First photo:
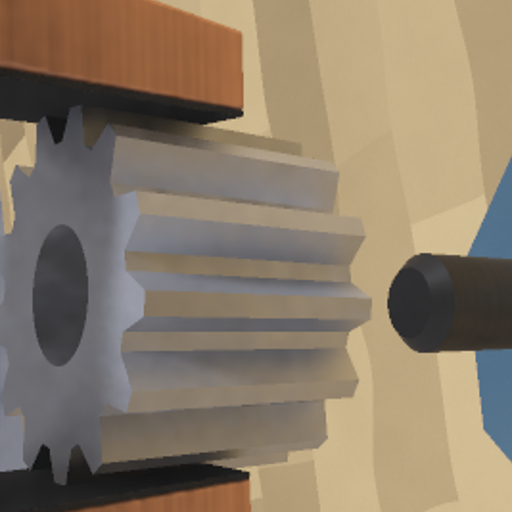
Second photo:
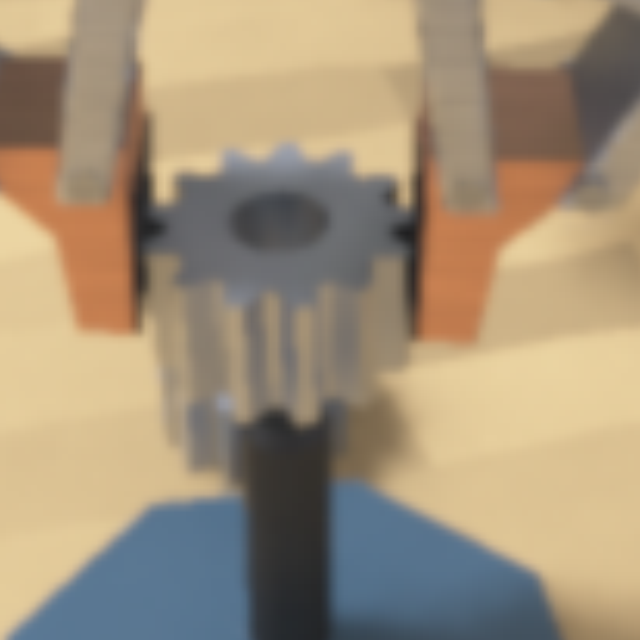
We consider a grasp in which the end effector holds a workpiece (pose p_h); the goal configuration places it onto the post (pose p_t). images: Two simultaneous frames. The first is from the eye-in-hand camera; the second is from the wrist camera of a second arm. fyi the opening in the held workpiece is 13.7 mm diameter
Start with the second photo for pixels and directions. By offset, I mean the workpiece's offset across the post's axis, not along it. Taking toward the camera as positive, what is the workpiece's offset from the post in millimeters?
1.0 mm

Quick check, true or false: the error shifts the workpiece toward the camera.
True
